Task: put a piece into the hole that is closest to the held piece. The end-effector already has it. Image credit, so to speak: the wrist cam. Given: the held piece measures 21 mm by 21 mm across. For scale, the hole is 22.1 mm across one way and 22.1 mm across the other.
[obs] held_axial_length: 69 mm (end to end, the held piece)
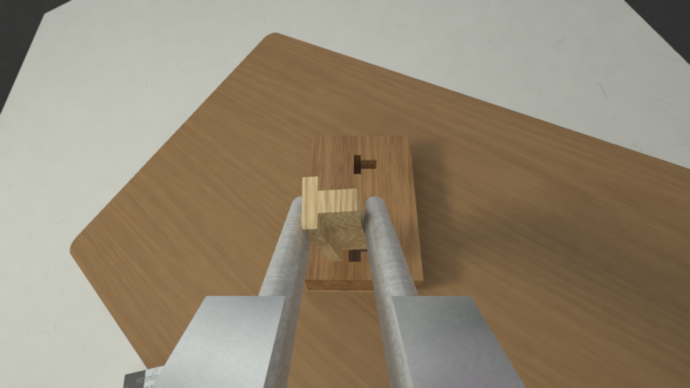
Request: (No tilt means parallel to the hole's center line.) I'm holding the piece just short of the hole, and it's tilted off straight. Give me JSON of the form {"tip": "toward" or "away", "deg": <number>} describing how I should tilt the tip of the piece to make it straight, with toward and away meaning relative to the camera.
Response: {"tip": "toward", "deg": 9}

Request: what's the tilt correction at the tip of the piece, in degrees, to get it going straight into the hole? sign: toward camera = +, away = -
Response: +9°

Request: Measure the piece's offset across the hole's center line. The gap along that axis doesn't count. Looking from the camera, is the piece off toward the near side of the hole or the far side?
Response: Near side

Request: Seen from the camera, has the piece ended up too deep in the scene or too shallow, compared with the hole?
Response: Too shallow

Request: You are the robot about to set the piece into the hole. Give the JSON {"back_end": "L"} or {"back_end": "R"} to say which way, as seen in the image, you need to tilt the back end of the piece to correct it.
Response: {"back_end": "R"}

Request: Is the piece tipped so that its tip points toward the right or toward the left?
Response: Its tip points toward the right.

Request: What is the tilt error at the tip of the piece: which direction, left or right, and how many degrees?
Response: Right, 6°

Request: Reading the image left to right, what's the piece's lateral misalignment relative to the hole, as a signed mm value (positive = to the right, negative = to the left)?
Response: -10 mm

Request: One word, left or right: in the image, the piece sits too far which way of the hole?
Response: left
